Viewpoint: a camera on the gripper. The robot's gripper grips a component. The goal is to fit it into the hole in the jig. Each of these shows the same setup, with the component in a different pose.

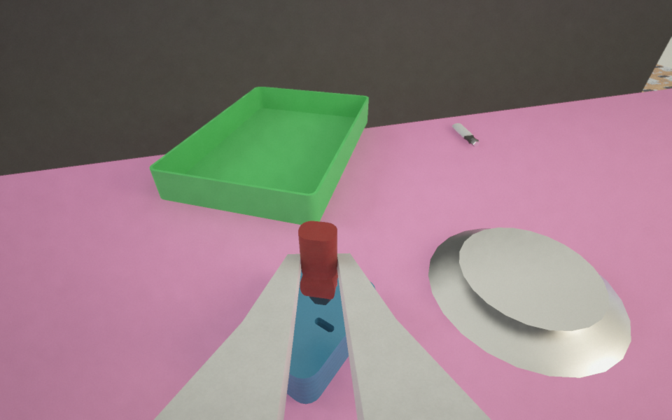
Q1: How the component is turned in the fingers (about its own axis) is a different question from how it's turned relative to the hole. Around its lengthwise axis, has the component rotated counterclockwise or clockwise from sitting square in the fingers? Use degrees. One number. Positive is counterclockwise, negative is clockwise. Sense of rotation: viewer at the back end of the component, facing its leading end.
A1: -11
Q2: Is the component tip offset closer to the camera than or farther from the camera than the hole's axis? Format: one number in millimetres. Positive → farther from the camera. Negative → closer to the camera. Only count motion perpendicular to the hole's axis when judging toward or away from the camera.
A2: 0.5
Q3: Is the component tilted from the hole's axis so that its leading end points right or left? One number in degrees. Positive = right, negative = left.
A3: 0
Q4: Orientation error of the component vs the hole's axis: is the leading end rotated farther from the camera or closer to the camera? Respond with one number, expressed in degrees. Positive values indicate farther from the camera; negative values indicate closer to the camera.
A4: 0
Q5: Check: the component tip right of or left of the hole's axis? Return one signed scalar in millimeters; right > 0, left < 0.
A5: -1.5
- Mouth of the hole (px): (324, 324)
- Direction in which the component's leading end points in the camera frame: [0.01, 0.79, 0.61]
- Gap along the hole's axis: 18.2 mm

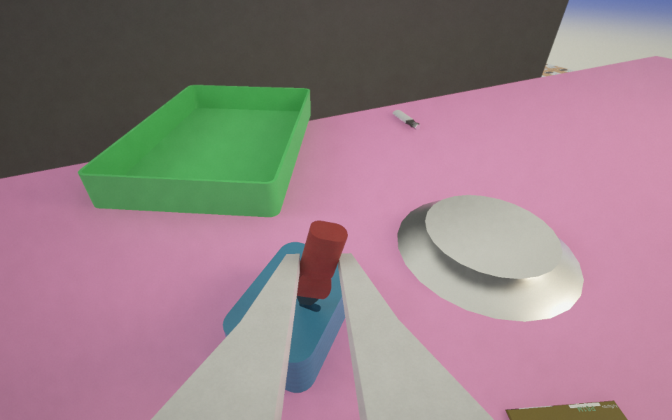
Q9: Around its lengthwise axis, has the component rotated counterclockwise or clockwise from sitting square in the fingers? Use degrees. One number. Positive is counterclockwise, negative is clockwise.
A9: 0
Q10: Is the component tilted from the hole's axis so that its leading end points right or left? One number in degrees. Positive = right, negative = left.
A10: -14
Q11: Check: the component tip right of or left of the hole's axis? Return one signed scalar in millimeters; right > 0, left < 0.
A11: -2.0
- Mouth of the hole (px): (309, 305)
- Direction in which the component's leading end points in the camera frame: [-0.24, 0.79, 0.57]
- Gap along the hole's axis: 2.3 mm

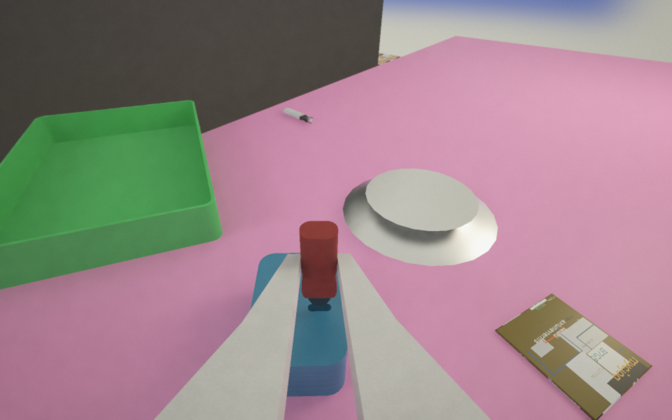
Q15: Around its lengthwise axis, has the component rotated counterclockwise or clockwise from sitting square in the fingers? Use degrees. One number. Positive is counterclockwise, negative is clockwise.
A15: 0
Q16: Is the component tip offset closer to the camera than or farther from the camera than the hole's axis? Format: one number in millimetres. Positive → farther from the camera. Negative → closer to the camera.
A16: 0.0
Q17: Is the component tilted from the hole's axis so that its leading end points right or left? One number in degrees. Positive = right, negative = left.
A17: 0
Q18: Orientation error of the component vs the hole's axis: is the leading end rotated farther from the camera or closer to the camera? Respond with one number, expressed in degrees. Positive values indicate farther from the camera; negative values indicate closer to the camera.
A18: 0
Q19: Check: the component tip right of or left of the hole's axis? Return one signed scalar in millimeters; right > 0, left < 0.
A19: 0.0
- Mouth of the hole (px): (319, 307)
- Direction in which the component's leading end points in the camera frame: [-0.01, 0.81, 0.59]
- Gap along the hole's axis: 2.8 mm

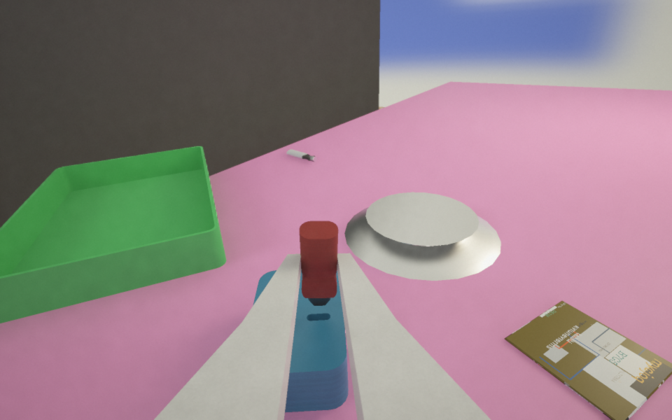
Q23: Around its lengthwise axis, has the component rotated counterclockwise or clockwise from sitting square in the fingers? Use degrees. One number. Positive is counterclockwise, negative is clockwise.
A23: 0
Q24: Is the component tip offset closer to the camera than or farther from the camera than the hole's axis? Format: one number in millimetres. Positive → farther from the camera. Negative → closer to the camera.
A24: 3.2
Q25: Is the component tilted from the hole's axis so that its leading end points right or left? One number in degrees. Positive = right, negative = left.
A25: -3
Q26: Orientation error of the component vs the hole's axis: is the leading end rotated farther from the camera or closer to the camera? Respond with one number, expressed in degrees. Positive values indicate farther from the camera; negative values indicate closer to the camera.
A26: 9
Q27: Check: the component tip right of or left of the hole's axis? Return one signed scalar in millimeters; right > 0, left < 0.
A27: 1.0
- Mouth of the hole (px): (318, 317)
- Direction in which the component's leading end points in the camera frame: [-0.01, 0.81, 0.59]
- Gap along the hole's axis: 5.5 mm

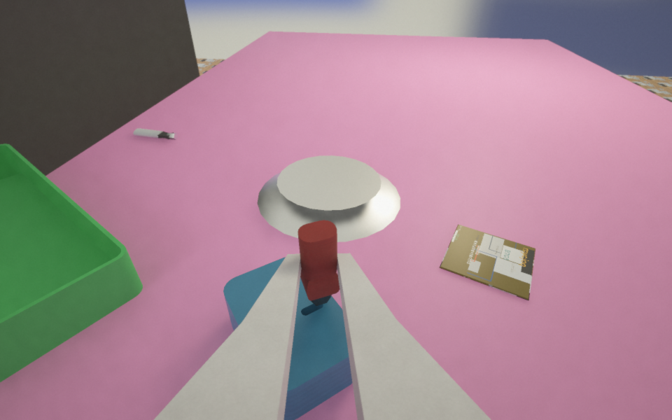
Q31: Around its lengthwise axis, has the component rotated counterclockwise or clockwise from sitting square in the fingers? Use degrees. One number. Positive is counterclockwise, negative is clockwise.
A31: 17
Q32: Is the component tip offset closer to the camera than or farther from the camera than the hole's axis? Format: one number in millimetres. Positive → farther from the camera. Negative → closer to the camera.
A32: 2.4
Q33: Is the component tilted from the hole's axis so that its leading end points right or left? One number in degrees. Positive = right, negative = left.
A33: 2
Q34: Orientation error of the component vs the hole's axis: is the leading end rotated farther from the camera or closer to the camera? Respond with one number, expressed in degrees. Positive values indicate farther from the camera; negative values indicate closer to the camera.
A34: 2
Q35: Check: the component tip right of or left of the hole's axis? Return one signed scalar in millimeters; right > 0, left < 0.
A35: 4.5
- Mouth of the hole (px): (312, 308)
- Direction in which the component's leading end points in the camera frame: [0.02, 0.79, 0.61]
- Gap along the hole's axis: 1.2 mm

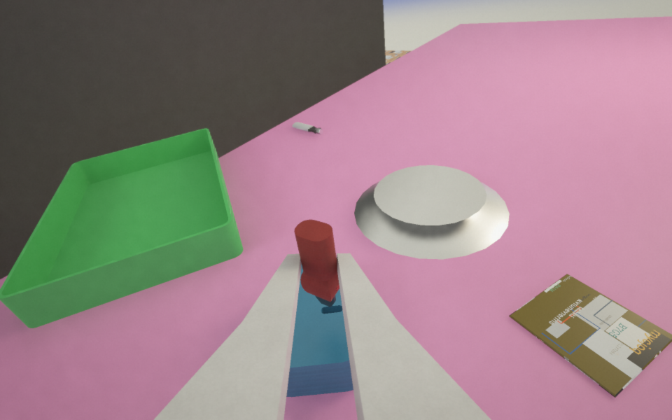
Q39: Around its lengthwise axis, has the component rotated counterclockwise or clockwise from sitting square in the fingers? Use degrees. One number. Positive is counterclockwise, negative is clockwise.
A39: -32
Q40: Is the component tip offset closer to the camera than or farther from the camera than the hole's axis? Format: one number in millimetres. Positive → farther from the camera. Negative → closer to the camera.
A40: -6.6
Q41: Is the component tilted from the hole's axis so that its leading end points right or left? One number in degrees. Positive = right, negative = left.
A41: -1
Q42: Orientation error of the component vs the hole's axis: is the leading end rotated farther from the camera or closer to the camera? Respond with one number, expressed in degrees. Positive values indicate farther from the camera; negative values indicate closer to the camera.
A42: 1
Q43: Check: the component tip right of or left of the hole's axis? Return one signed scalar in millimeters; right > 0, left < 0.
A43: -2.1
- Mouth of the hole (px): (331, 309)
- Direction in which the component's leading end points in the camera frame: [0.11, 0.80, 0.59]
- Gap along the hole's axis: 13.5 mm

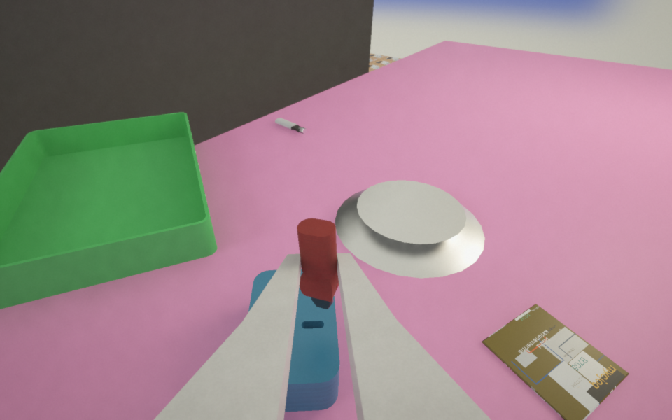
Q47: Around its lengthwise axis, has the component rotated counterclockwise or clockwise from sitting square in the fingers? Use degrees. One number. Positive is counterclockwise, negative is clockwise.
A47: -22
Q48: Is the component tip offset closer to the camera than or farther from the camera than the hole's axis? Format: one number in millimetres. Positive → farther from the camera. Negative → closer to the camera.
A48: -1.0
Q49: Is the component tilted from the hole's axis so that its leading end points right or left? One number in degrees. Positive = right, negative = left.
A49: 3
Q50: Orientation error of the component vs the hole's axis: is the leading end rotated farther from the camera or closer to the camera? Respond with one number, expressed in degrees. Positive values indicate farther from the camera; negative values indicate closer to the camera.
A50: -4
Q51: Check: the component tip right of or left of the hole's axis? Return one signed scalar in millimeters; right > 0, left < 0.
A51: 5.1
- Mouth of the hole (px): (312, 324)
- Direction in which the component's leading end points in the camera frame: [0.05, 0.85, 0.53]
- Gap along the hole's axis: 15.9 mm

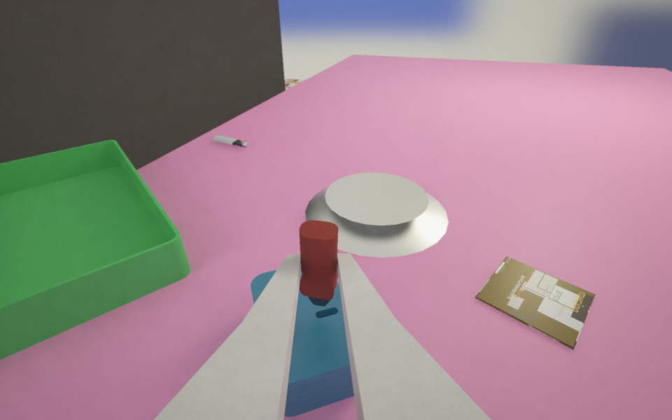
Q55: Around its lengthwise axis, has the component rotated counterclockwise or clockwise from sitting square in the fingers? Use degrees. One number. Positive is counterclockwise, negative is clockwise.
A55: -13
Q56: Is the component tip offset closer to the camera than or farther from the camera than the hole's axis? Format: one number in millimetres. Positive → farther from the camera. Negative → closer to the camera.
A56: -0.3
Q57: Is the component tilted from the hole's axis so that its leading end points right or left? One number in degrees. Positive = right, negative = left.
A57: -1
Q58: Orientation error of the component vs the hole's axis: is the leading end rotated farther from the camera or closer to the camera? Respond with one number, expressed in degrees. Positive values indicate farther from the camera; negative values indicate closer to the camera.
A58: 4
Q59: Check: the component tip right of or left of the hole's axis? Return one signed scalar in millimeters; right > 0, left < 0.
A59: -3.6
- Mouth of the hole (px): (326, 312)
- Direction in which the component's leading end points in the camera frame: [-0.01, 0.81, 0.59]
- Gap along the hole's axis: 7.1 mm
